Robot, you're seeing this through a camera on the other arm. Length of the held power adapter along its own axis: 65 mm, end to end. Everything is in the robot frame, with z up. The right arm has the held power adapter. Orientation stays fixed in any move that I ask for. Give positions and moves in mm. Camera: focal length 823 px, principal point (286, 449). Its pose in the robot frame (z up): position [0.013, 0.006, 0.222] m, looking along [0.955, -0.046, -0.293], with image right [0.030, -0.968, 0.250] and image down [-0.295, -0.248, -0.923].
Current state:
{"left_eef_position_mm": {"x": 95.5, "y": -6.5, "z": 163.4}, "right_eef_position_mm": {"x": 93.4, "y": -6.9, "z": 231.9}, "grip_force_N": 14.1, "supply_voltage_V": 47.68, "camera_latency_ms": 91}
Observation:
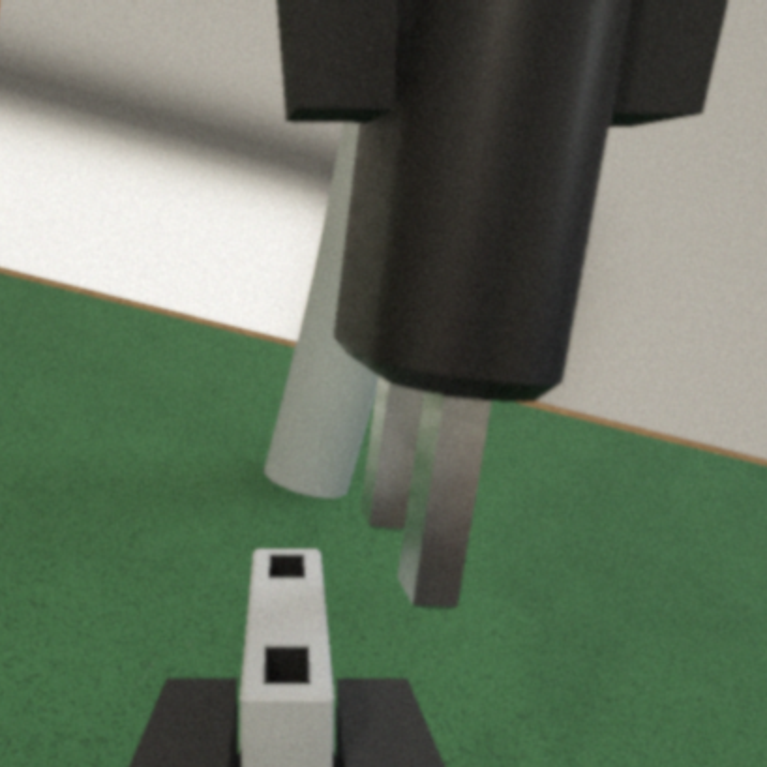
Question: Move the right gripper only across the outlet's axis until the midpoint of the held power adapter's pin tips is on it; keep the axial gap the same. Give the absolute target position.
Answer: {"x": 95.9, "y": 4.5, "z": 229.0}
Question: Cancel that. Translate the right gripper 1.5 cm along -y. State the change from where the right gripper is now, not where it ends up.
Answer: {"x": 0.0, "y": -15.0, "z": 0.0}
